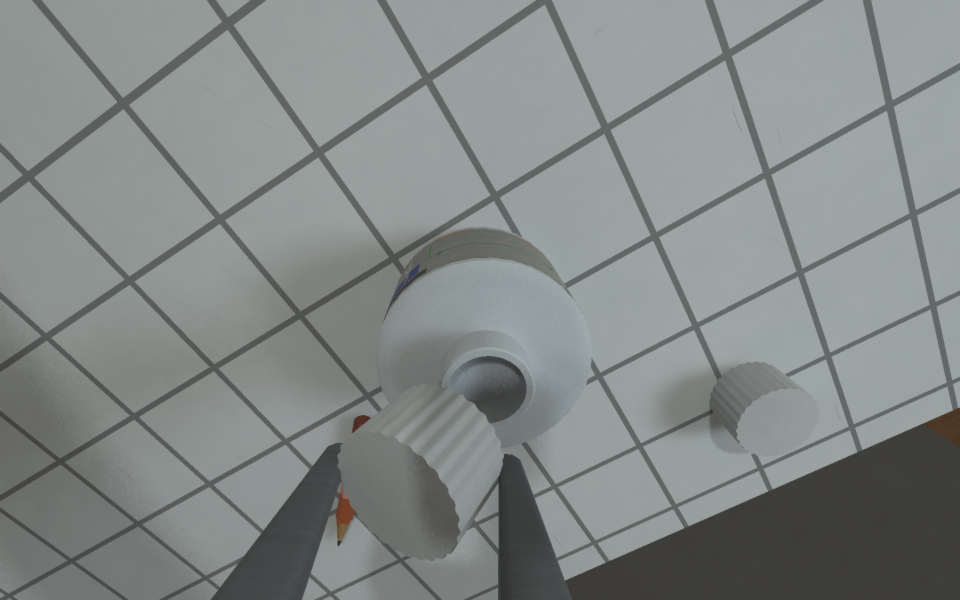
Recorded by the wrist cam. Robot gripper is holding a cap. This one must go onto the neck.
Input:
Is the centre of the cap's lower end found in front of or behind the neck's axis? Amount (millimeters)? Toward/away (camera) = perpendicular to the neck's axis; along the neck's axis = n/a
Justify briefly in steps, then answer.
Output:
Leading end at [445, 441], neck at [487, 390]
Gap along the axis ≈ 15.6 mm
Pushed straight on, it lands at [446, 410]
Its miss has a component of 18.4 px away from the viewer
Scale that way ≈ 2.56 px/mm
Offset = 18.4 / 2.56 = 7.2 mm
So: 7.2 mm behind

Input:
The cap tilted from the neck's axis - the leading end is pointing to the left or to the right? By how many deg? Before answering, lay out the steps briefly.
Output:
Leading end at [445, 441]
20 mm back along its center line: [404, 486]
If it were straight, that would be at [442, 493]
The difference has a component of 38.8 px to the left
At about 3.85 px/mm, that's 38.8 / 3.85 = 10.1 mm
Its tail end leans asin(10.1 / 20) = 30° that way, so its leading end points to the right
So: 30° right
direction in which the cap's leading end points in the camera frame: [0.47, -0.32, 0.82]
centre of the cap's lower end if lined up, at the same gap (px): [490, 420]
